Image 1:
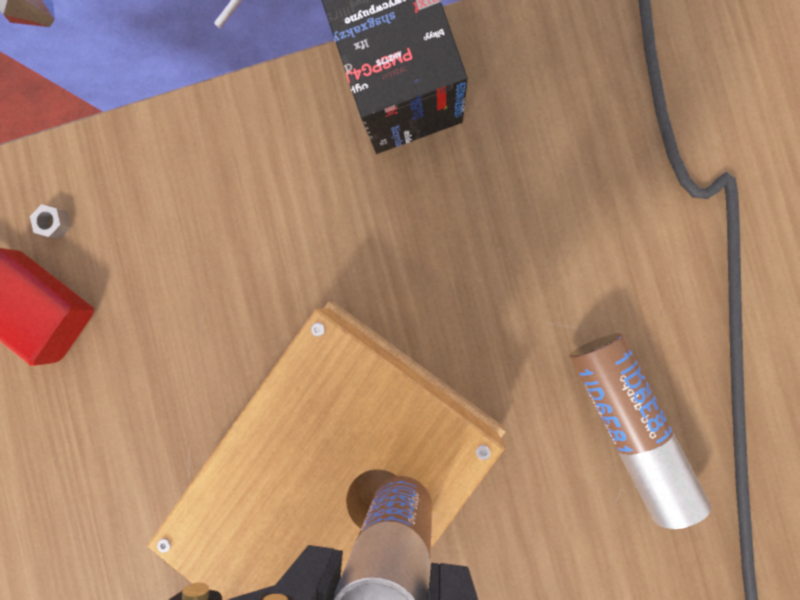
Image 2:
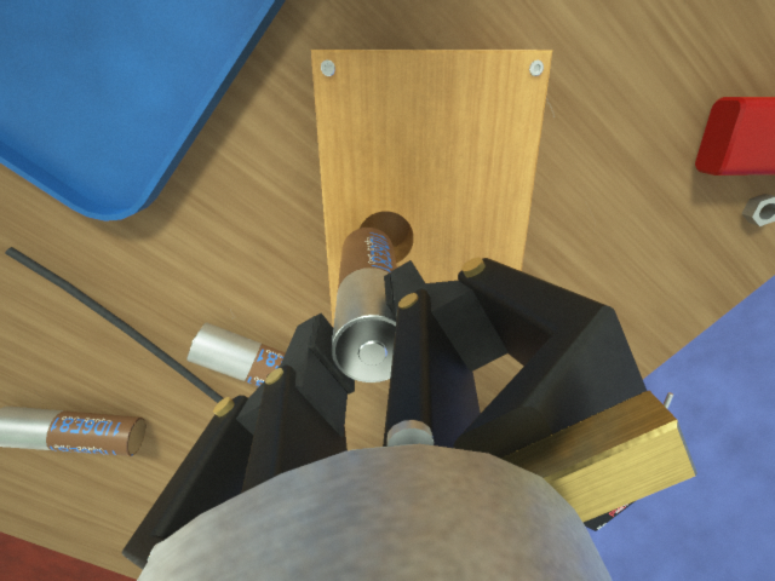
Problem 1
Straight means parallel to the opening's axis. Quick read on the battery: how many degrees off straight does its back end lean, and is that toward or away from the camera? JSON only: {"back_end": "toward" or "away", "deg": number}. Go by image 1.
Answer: {"back_end": "toward", "deg": 2}
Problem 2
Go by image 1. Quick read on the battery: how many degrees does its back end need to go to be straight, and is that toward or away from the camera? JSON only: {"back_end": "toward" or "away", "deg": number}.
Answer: {"back_end": "away", "deg": 2}
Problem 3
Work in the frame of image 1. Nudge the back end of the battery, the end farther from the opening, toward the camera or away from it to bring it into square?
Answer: Away from it
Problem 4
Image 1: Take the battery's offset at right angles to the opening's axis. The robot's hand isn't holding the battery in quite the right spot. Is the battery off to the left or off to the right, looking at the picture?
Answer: It's off to the right.
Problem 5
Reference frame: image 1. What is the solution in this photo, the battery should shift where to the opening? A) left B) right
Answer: A
